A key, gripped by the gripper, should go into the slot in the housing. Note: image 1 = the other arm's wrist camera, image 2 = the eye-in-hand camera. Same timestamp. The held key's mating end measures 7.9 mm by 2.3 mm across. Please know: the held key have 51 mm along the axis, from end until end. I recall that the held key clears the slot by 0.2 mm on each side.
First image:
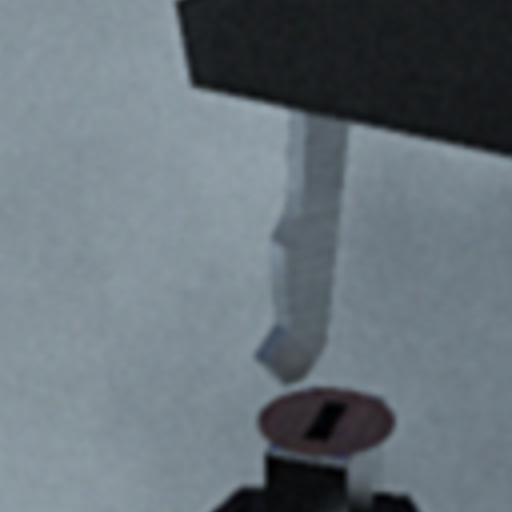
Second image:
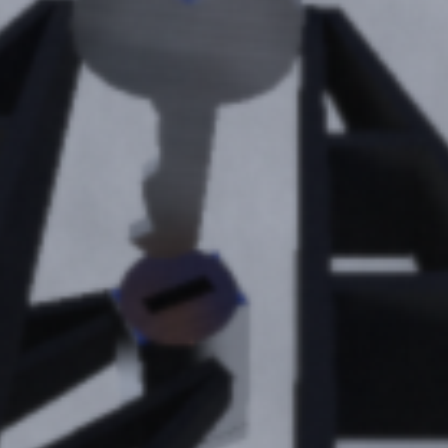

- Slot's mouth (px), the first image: (326, 421)
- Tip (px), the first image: (287, 379)
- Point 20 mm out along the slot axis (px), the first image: (326, 235)
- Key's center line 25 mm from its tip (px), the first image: (310, 137)
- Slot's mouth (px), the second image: (178, 295)
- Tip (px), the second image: (162, 250)
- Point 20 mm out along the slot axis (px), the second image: (173, 193)
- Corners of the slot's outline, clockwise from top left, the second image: (140, 299), (206, 274), (216, 290), (150, 316)
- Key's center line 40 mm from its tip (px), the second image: (186, 27)
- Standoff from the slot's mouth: 4 mm
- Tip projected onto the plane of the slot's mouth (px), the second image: (163, 270)
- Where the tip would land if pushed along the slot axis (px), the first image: (288, 415)
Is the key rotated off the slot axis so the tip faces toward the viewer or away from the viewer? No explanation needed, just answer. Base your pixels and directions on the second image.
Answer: Away
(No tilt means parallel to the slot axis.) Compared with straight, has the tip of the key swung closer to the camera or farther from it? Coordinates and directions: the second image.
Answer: farther
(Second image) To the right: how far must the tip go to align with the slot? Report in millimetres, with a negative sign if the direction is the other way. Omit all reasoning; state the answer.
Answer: +2
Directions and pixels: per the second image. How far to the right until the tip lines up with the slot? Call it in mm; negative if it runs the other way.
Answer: +2
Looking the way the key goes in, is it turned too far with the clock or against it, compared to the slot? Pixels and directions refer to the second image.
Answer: With it
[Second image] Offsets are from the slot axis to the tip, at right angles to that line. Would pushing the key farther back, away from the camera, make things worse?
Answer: Yes
